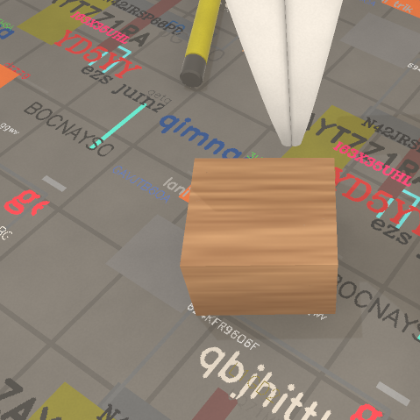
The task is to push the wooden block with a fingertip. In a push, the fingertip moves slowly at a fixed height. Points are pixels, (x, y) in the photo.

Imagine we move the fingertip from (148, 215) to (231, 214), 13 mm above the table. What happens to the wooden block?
It slides, and turns clockwise by about 20° (seen from above).
